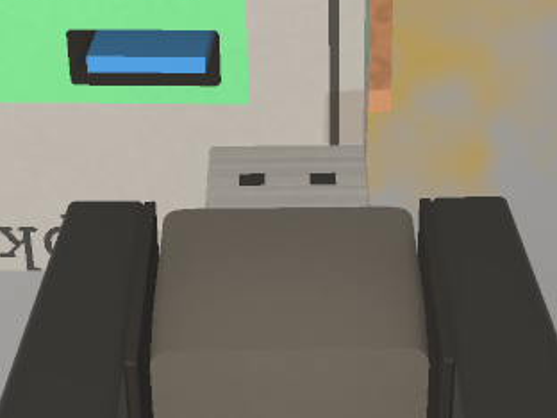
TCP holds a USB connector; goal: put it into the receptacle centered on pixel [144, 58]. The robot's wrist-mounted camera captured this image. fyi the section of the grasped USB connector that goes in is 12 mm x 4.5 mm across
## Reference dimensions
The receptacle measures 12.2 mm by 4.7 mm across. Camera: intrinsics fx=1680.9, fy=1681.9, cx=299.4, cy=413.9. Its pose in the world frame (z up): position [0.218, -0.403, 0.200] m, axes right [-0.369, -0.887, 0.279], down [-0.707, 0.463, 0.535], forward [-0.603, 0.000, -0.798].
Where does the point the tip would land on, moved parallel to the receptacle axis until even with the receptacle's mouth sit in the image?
(292, 128)

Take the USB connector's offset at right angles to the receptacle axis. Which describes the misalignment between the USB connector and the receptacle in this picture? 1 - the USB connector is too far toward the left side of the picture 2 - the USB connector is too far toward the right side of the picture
2

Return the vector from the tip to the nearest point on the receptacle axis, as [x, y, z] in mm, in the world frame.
[9.7, 8.1, -3.8]

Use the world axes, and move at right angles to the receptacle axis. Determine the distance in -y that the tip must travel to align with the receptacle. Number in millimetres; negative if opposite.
-8.1

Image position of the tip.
(287, 170)

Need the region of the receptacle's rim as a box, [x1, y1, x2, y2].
[65, 29, 221, 86]

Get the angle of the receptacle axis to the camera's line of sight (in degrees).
23 degrees

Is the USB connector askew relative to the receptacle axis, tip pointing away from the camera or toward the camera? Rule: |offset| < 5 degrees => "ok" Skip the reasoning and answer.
ok

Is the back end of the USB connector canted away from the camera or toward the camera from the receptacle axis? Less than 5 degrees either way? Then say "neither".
neither

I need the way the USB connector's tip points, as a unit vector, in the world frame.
[-0.07, -0.26, -0.96]

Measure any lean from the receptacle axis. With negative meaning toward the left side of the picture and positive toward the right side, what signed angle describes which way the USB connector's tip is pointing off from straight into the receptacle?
-4°

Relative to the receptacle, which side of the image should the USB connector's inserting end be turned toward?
Right

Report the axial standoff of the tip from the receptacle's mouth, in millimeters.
7.8 mm

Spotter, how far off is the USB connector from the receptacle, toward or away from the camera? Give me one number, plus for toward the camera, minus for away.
-3.0 mm

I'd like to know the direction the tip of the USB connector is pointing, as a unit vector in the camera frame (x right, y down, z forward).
[-0.01, -0.59, 0.81]

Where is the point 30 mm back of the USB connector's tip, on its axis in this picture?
(289, 392)

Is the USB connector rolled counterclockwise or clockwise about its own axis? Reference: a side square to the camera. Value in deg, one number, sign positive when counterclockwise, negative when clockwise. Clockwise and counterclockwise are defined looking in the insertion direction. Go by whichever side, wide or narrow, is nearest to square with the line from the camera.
0

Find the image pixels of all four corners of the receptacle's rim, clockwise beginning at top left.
(65, 29), (219, 30), (221, 86), (70, 85)
